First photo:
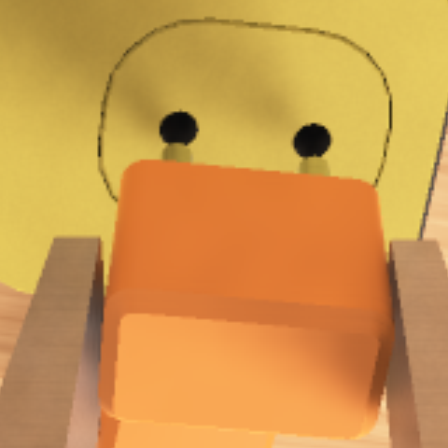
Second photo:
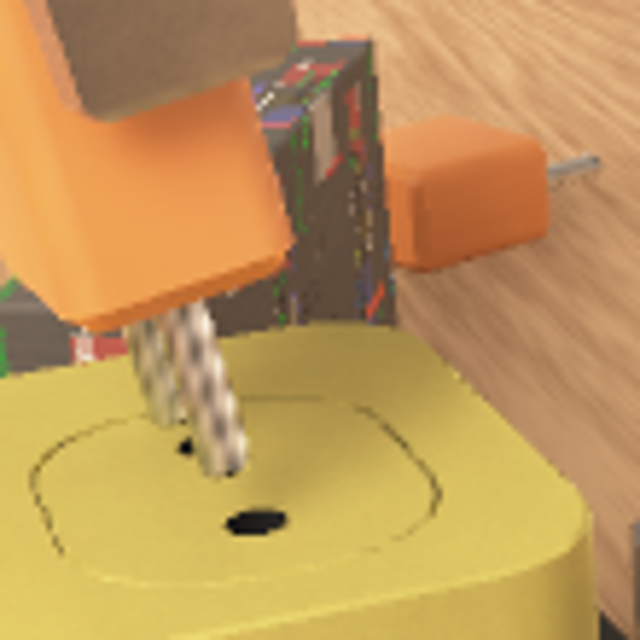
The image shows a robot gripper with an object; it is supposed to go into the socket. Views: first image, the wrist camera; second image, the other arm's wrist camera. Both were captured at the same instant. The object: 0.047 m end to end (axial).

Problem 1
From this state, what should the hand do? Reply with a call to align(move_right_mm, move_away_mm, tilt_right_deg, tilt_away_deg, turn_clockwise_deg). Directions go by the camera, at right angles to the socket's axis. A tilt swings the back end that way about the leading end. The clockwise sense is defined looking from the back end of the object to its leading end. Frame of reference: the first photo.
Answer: align(1.1, -1.9, 9, -6, 3)
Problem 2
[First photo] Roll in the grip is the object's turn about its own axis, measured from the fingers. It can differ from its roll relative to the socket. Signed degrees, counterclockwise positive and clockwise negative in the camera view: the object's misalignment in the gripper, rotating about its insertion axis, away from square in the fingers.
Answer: -5.9°
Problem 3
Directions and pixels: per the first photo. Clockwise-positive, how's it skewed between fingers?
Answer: +5.9°
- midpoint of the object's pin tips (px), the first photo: (245, 161)
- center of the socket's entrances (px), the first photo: (245, 135)
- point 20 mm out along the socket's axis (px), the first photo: (264, 196)
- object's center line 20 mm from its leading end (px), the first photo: (244, 243)
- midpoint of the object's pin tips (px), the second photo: (200, 444)
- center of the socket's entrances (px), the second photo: (230, 482)
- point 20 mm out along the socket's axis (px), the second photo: (205, 263)
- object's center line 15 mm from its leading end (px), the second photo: (150, 281)
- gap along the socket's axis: 3.9 mm
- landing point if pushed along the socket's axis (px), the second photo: (205, 486)
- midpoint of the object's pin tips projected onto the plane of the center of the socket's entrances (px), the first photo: (242, 149)
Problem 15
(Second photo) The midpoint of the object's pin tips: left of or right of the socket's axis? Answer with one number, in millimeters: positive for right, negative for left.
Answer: -2.2
